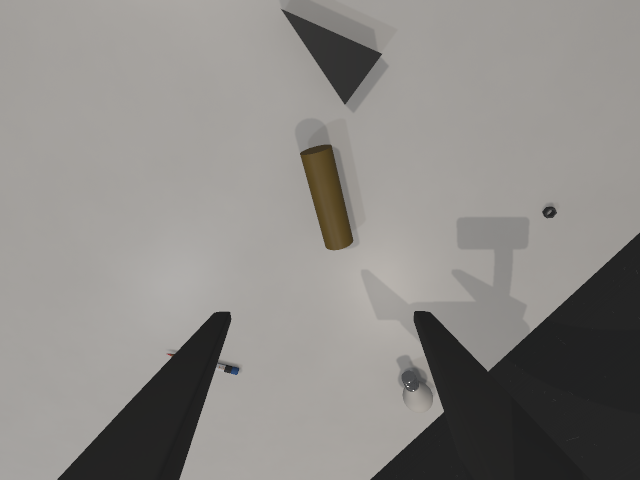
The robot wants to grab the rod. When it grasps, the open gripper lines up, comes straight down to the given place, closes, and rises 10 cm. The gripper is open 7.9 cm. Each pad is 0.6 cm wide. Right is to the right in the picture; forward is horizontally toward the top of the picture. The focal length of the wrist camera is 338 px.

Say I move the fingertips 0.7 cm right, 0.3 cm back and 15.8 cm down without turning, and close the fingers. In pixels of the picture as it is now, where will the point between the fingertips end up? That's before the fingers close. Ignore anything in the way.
(330, 198)

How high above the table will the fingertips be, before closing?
2.6 cm

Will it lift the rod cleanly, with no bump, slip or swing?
No.
